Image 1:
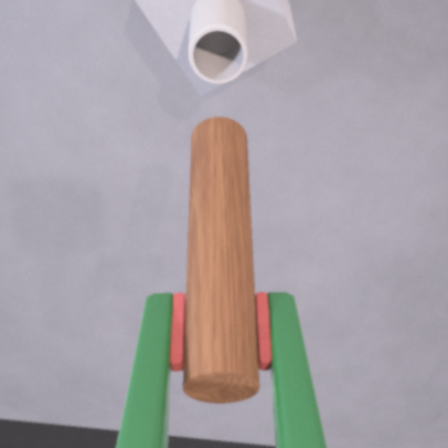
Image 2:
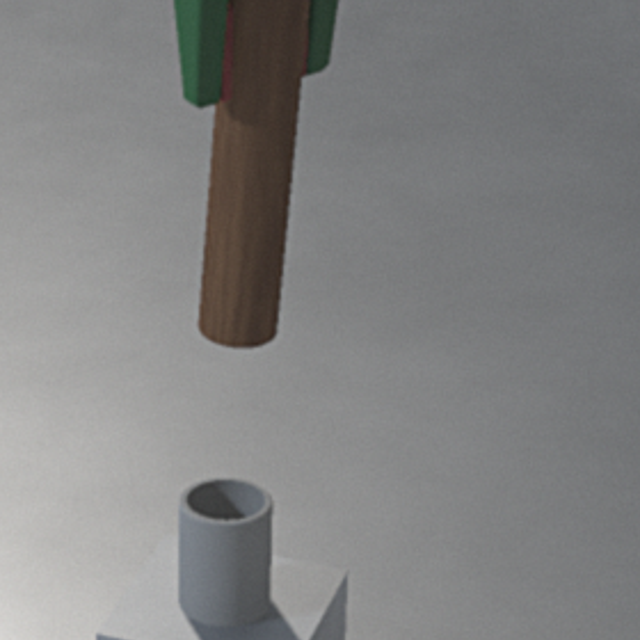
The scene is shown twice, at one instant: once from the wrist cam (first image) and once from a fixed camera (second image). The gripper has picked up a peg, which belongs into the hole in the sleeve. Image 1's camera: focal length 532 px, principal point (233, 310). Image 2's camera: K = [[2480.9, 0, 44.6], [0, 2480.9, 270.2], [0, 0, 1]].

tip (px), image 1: (219, 140)
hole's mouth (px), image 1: (218, 56)
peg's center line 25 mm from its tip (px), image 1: (219, 212)
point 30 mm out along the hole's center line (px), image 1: (218, 113)
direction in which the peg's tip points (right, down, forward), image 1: [-0.02, -0.85, 0.53]
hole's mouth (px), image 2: (225, 499)
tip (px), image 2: (237, 327)
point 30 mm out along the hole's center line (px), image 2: (227, 361)
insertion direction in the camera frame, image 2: [0.02, 0.90, 0.43]
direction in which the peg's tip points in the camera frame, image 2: [-0.04, 0.87, 0.50]
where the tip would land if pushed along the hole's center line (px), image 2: (235, 505)
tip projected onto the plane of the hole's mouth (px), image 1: (218, 65)

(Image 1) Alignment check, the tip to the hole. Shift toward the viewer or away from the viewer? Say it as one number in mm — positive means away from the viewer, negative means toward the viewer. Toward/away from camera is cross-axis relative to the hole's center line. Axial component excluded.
-3

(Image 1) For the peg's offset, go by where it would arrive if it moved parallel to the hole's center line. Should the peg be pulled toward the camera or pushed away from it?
pulled

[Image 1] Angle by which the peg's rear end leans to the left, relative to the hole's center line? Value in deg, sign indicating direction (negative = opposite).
0
